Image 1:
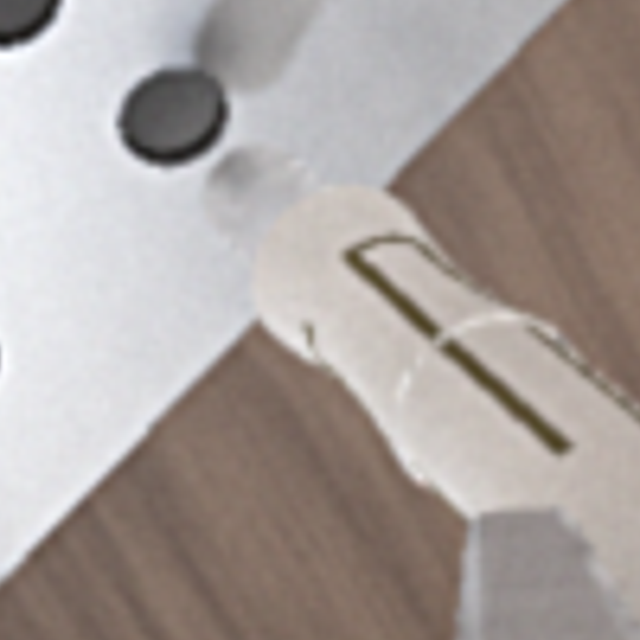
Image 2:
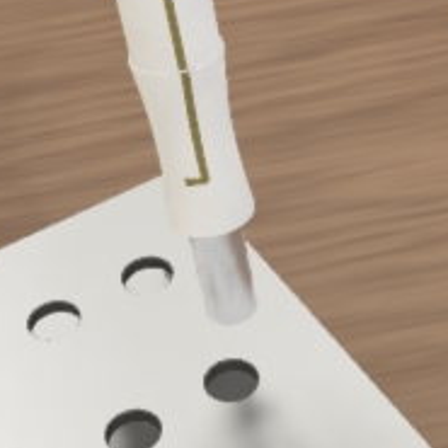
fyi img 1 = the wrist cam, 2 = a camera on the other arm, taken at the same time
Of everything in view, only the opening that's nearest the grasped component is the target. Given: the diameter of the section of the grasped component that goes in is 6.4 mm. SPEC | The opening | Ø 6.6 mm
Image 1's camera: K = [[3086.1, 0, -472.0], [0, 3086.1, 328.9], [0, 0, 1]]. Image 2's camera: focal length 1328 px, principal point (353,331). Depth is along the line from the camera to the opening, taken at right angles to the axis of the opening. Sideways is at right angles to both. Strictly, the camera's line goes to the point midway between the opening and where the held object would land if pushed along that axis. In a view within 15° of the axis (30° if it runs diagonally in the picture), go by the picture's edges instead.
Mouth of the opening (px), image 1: (173,117)
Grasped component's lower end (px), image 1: (250,190)
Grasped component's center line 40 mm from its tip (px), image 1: (535,450)
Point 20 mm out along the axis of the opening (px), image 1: (233,264)
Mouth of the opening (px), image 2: (231,380)
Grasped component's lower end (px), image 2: (232,309)
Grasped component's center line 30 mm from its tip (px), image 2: (184,90)
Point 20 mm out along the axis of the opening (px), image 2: (212,270)
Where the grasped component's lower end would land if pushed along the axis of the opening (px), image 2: (240,362)
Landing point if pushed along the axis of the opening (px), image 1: (219,119)

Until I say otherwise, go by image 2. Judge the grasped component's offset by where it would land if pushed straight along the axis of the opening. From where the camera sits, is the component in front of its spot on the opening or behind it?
behind

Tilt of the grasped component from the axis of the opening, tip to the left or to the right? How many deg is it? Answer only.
Right, 3°

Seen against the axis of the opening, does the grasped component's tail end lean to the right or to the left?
Left

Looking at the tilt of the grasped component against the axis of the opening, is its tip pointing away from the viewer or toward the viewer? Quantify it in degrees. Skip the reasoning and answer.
Toward, 11°

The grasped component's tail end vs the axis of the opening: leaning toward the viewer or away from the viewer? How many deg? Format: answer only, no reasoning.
Away, 11°
